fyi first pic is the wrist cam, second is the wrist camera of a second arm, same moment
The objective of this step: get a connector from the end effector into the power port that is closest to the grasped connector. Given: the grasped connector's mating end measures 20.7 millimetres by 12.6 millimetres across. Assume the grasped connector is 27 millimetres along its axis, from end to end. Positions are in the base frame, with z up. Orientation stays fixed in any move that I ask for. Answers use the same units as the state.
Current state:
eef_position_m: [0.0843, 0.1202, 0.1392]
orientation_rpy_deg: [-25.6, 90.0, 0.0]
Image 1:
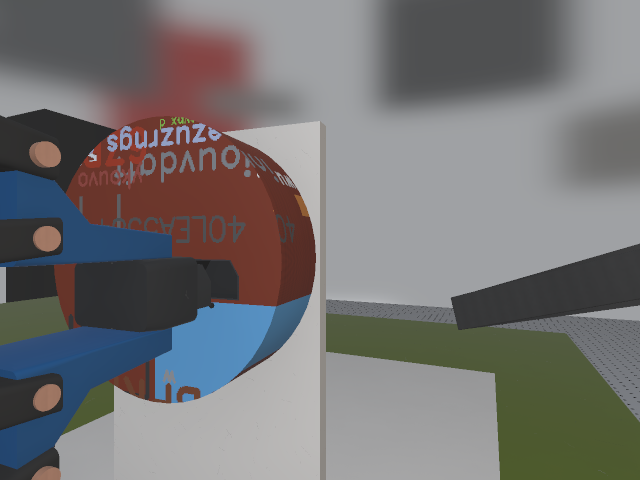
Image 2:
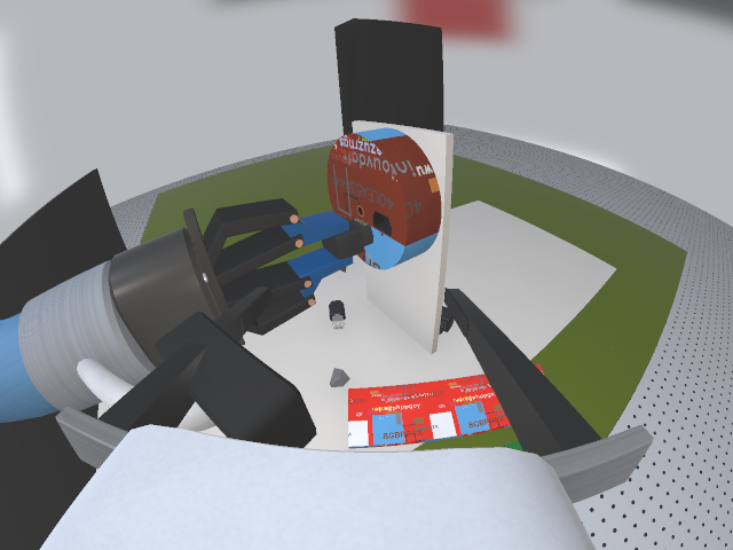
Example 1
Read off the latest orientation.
[-25.6, 90.0, 0.0]
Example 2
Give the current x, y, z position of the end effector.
[0.0843, 0.1202, 0.1392]
